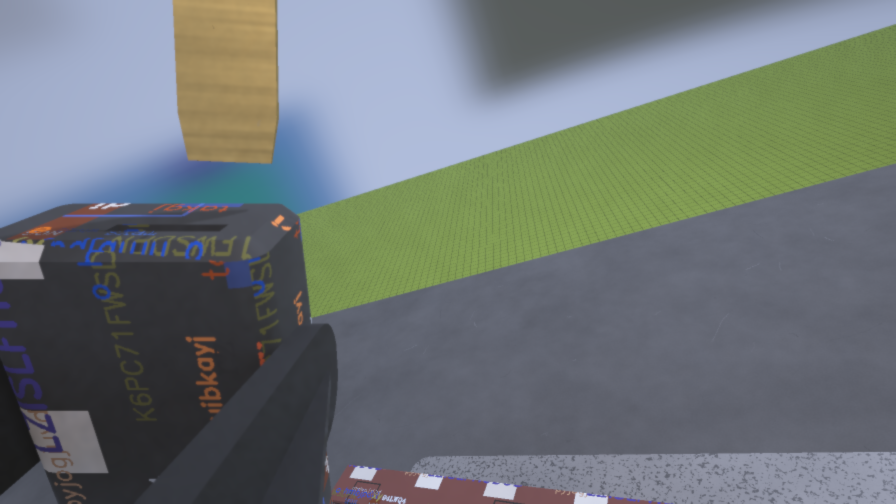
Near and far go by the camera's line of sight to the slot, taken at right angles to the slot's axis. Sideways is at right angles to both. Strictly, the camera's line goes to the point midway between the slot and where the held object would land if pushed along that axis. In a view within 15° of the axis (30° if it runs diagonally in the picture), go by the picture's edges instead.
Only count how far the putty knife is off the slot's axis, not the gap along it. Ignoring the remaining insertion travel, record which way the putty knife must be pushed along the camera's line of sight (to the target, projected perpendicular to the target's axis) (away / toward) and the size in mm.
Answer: Toward, 9.0 mm
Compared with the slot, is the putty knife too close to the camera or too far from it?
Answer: Too far
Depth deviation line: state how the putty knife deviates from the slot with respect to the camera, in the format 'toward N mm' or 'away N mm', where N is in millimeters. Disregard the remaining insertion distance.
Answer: away 9.0 mm
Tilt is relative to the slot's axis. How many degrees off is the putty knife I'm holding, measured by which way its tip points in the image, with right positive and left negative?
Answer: -8°
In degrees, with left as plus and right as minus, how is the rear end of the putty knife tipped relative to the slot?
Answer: -8°
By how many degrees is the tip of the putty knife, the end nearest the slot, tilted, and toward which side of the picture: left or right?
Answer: 8° to the left
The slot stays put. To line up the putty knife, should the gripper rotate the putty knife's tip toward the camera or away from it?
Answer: Rotate the tip 10° away from the camera.
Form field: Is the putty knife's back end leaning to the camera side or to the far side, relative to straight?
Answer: The back end leans 10° to the far side.
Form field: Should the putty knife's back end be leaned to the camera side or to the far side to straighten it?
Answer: The back end should be leaned 10° to the camera side.
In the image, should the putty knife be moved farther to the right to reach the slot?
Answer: No
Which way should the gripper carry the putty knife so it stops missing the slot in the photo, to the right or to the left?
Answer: It should carry it to the left.
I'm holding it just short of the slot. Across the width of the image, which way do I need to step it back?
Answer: To the left.
